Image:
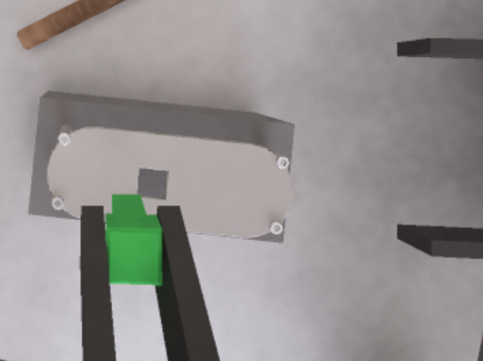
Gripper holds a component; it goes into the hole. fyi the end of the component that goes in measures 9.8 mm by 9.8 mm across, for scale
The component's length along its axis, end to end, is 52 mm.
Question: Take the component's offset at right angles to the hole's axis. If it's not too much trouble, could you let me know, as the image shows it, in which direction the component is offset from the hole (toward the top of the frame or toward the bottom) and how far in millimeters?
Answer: Toward the bottom of the frame, 5.0 mm

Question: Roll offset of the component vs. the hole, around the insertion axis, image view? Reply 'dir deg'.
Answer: ccw 6

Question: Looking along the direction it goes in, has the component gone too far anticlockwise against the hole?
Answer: Yes

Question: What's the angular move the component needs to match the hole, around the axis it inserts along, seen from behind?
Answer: 6 degrees clockwise

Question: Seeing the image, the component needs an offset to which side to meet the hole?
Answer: The right

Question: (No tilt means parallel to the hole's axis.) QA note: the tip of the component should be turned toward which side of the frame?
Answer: Left

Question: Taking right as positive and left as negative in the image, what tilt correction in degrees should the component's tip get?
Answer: -2°

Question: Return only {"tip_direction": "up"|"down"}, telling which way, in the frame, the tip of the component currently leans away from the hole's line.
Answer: {"tip_direction": "down"}
